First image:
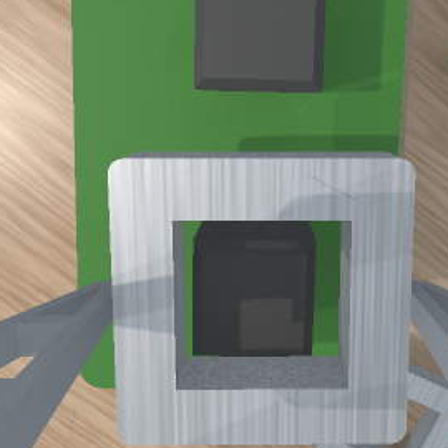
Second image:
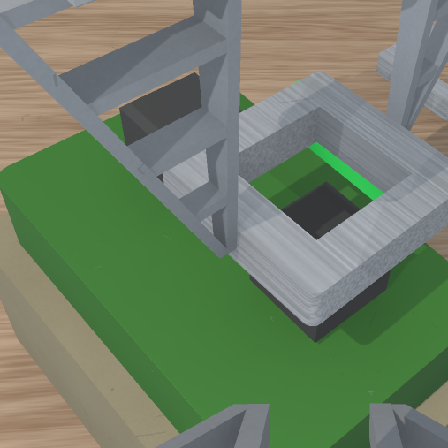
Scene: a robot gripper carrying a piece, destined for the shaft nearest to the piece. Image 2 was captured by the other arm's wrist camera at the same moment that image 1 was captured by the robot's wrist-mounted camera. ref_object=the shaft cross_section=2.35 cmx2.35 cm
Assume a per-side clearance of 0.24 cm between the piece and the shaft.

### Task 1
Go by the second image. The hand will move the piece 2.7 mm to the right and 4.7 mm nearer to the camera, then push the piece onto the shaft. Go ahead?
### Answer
Yes. It's already straight, so go ahead.
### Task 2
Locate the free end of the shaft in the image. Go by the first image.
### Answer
(253, 303)
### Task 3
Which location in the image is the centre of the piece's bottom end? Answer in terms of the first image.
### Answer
(262, 282)
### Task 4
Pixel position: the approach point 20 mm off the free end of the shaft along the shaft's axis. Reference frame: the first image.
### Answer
(250, 357)
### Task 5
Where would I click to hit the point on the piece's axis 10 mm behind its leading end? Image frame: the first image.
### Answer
(262, 304)
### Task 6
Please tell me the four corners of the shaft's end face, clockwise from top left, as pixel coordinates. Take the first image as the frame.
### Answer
(202, 252), (306, 255), (302, 353), (201, 351)
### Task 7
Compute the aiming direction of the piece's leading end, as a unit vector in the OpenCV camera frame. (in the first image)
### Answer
[-0.01, -0.12, 0.99]
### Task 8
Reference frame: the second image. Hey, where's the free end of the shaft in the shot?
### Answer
(324, 228)
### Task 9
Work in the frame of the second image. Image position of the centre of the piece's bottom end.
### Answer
(315, 202)
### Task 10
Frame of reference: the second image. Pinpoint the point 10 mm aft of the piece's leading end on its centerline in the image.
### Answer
(318, 170)
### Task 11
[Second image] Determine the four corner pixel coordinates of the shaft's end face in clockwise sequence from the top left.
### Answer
(262, 223), (326, 183), (386, 233), (322, 278)
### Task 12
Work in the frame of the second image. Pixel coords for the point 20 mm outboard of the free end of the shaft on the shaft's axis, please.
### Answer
(332, 163)
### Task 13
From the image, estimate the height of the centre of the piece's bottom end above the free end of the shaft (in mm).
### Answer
2.8 mm
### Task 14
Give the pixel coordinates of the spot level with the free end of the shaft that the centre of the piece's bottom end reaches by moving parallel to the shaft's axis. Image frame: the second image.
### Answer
(314, 211)
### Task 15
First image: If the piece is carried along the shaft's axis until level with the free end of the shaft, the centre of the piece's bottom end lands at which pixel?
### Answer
(262, 277)
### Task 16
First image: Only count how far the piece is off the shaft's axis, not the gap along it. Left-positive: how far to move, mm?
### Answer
1.5 mm
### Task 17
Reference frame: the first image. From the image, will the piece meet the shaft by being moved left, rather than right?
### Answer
Yes
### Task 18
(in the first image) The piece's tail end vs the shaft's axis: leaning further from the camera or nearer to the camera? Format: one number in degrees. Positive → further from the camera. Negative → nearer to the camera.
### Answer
0
